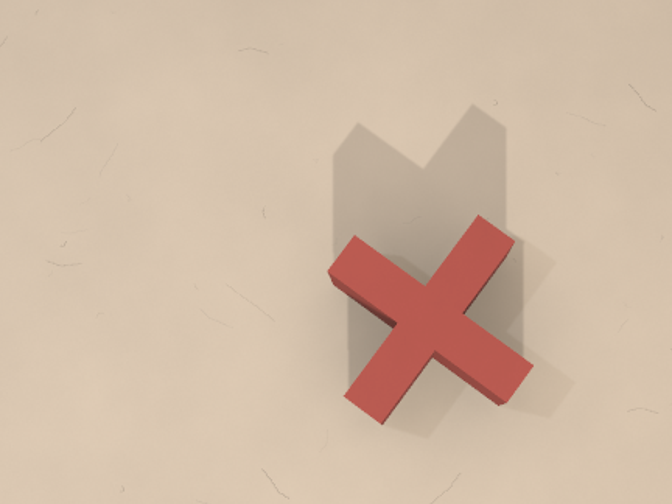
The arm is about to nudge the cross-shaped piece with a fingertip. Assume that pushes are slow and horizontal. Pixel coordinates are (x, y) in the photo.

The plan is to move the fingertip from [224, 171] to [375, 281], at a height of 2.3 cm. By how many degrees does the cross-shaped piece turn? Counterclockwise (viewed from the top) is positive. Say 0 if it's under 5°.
0
